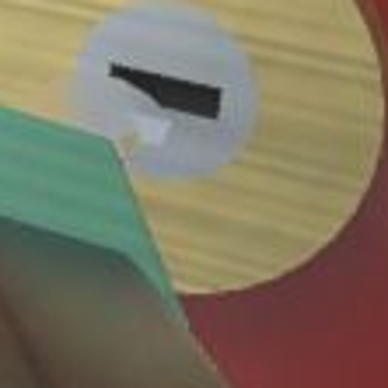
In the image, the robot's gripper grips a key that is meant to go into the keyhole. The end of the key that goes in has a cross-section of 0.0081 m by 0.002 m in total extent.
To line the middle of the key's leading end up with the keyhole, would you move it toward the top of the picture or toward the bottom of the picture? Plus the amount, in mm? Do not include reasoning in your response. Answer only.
Up, 0.3 mm
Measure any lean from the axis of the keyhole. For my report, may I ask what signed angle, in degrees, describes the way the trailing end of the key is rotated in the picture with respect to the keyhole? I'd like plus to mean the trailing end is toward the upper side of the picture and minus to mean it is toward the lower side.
+3°
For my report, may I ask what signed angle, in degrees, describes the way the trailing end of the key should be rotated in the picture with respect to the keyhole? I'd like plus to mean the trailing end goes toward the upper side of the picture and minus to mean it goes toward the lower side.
-3°
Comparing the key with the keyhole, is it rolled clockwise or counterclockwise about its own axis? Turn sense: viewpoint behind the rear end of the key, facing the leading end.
Clockwise
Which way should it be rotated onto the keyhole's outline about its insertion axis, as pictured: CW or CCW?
CCW
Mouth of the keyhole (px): [163, 91]
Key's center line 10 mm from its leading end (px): [89, 126]
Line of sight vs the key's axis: 20°
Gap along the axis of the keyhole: 2.5 mm
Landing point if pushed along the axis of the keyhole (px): [138, 91]
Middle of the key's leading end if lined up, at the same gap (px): [155, 99]
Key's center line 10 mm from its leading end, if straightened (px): [89, 132]
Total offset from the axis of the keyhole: 2.0 mm
